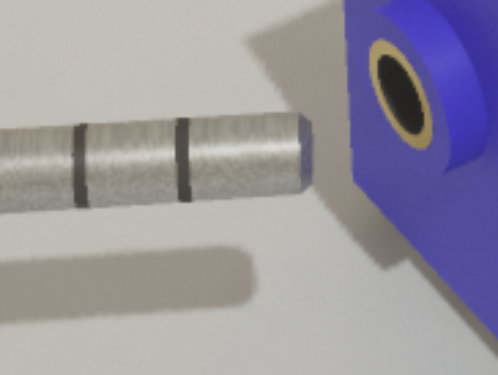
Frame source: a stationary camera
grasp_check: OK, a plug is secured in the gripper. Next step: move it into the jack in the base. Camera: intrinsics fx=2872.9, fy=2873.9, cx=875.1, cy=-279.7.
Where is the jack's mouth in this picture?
(401, 94)
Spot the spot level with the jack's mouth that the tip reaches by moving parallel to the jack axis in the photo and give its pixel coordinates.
(418, 103)
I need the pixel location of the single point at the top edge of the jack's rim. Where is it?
(383, 54)
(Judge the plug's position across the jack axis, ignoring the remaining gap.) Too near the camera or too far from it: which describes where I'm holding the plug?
Too near the camera.
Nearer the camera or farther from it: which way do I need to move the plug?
Farther from it.
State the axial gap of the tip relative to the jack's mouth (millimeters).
9
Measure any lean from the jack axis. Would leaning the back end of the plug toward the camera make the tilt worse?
No
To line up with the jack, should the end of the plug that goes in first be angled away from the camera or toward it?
away
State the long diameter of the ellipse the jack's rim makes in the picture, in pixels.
87
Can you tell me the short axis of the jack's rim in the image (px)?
33
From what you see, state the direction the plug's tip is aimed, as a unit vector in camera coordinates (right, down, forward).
[0.98, -0.04, 0.18]
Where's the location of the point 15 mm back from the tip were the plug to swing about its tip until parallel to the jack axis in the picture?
(133, 234)
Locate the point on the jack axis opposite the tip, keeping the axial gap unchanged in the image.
(296, 142)
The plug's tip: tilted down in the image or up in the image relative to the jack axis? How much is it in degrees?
21.6 degrees down
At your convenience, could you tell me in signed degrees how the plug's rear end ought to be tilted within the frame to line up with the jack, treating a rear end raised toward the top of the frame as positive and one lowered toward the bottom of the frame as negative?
-21.6°
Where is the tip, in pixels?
(312, 151)
